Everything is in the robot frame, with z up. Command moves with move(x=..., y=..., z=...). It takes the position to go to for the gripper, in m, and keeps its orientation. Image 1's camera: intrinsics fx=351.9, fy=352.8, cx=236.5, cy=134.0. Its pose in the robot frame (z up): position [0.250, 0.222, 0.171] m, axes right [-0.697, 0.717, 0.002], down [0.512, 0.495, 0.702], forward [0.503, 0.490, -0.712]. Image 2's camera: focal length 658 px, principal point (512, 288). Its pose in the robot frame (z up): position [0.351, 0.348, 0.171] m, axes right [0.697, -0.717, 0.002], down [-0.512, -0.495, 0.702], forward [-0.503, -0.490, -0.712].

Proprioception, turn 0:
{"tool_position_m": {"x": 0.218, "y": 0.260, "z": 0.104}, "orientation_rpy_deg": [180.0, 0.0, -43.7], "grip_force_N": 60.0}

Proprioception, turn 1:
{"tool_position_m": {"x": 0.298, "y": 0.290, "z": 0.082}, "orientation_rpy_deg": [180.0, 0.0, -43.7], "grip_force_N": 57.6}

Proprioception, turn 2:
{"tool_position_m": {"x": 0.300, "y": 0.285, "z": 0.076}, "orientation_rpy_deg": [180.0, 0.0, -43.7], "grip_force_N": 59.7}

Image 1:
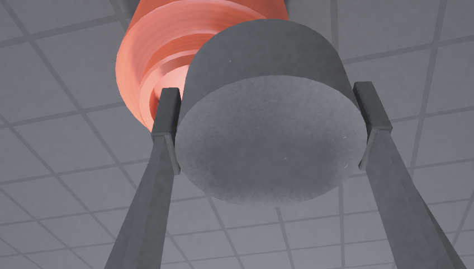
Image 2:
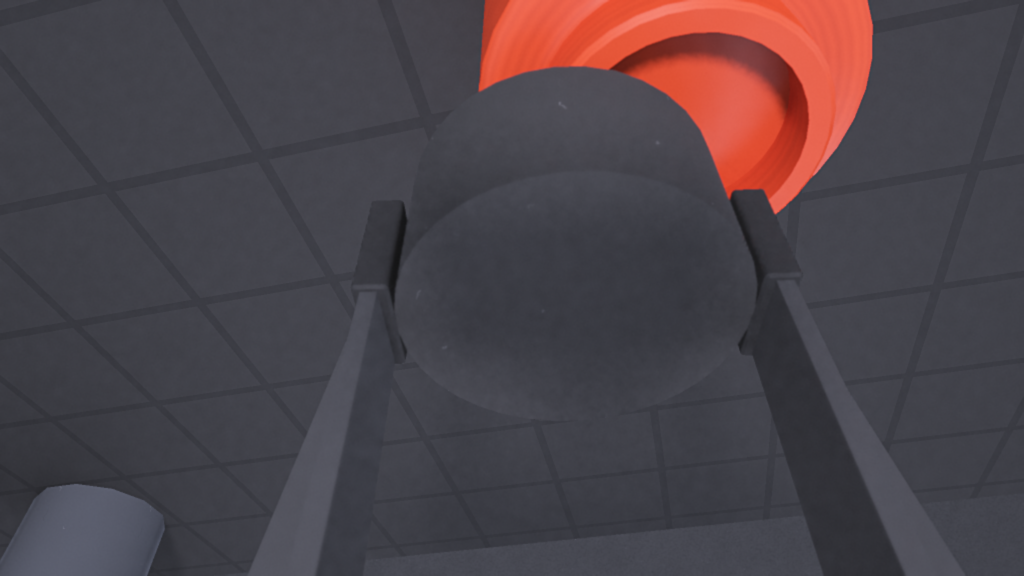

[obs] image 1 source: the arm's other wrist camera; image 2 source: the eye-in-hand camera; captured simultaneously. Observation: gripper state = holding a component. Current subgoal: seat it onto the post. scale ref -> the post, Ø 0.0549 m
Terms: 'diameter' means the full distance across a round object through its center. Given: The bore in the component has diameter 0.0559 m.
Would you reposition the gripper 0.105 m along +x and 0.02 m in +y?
move(x=0.405, y=0.305, z=0.076)

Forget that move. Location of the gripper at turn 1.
{"x": 0.298, "y": 0.290, "z": 0.082}

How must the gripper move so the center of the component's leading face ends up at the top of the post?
move(x=0.324, y=0.277, z=0.074)

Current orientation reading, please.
[180.0, 0.0, -43.7]
